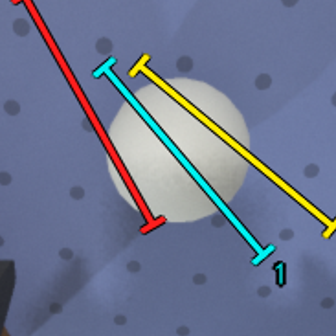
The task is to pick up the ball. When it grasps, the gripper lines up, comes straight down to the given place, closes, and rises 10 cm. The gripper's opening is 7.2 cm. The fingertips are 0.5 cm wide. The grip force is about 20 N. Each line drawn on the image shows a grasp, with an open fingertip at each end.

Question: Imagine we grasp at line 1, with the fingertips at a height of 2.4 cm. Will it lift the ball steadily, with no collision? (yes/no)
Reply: yes
